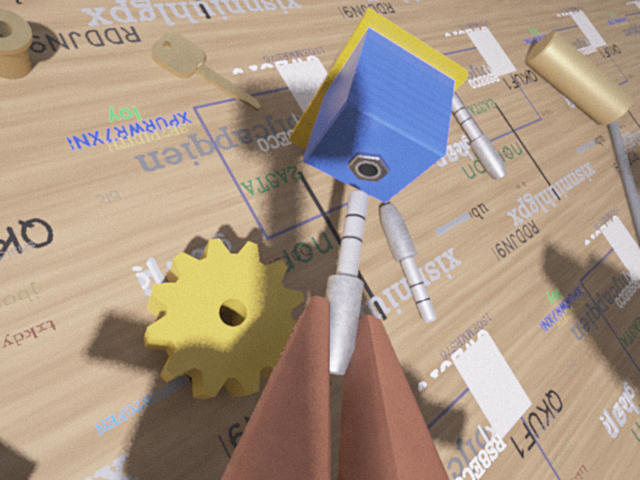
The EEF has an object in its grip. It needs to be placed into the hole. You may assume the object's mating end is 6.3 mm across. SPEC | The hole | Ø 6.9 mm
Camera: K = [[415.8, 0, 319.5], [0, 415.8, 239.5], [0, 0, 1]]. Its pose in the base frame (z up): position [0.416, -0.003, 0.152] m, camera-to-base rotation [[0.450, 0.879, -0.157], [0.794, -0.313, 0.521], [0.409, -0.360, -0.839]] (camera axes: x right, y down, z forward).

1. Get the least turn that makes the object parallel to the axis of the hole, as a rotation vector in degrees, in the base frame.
[-3, -3, -6]
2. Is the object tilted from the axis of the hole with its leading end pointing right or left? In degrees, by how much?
left, 4.1 degrees
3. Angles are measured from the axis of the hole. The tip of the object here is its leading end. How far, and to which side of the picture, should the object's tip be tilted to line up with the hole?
4.1° to the right
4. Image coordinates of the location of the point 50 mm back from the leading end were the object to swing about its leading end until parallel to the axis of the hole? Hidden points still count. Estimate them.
(323, 342)
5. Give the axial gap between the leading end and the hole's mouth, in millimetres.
10.7 mm
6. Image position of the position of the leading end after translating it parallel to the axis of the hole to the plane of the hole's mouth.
(365, 168)
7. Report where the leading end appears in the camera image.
(359, 193)
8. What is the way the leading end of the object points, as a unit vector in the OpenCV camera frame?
[0.17, -0.90, 0.40]
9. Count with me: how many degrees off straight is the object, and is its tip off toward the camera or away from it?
5.6 degrees, toward the camera.
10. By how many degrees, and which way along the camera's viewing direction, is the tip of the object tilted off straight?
5.6° toward the camera
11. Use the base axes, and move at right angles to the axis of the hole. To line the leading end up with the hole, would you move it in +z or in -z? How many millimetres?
-z, 0.1 mm
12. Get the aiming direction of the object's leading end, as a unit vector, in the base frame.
[-0.78, 0.62, 0.06]
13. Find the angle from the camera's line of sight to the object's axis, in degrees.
59.6 degrees
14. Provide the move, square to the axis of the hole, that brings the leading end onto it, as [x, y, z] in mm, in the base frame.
[0.8, 0.8, -0.1]
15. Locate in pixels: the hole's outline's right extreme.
(378, 172)
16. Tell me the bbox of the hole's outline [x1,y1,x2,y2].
[357, 163, 378, 176]
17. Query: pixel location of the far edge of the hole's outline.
(366, 176)
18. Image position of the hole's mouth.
(368, 170)
